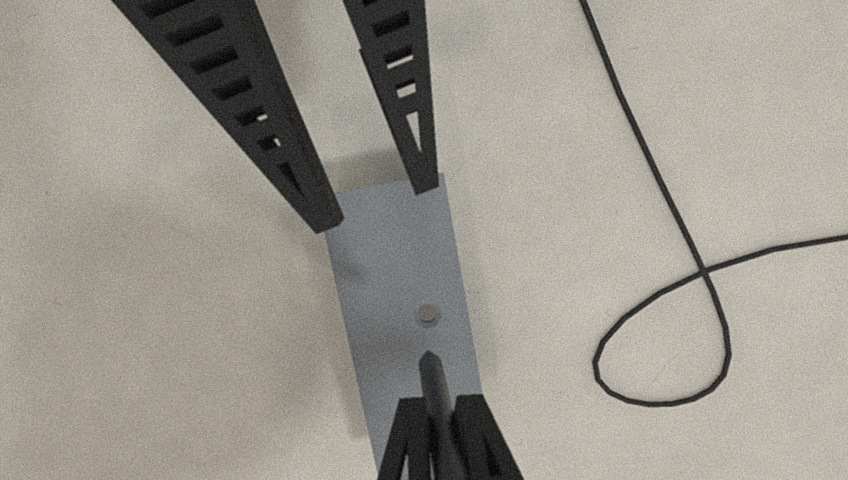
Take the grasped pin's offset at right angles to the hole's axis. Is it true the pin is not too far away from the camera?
Yes
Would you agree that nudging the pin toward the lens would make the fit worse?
Yes
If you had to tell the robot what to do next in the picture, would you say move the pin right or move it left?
I'd say move it right.
